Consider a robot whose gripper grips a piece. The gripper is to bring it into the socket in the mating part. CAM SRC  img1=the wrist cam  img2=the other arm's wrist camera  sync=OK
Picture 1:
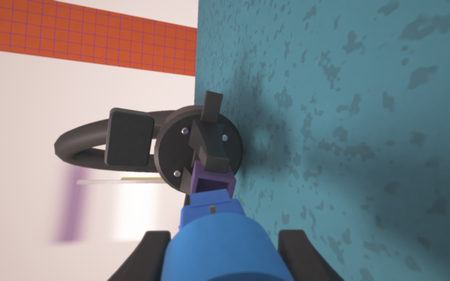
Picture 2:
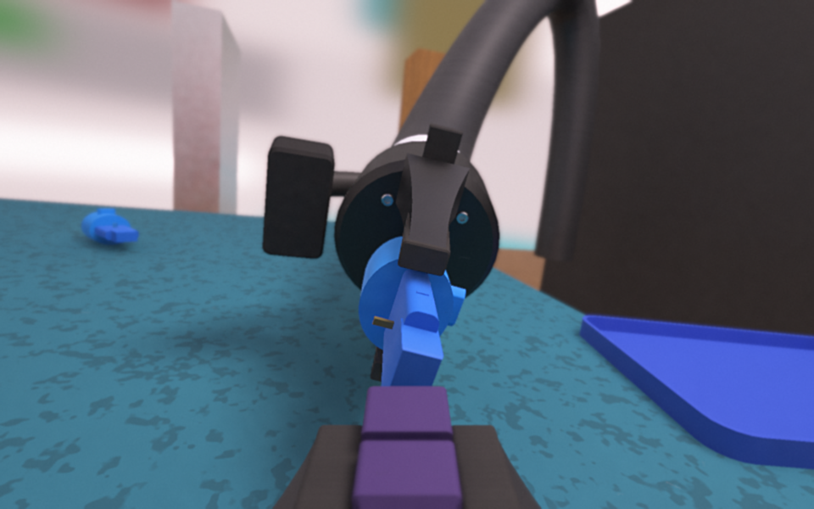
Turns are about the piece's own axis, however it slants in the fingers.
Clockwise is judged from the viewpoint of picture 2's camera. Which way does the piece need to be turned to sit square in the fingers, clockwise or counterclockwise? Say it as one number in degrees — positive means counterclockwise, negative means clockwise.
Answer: 4.5

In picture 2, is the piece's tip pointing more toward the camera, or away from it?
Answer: Toward

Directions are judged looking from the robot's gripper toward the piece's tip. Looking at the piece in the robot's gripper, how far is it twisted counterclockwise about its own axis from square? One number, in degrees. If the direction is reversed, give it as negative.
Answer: 4.5

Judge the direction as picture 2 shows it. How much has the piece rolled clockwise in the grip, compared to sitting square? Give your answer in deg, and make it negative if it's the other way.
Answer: 4.5

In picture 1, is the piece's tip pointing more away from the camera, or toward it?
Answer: Away
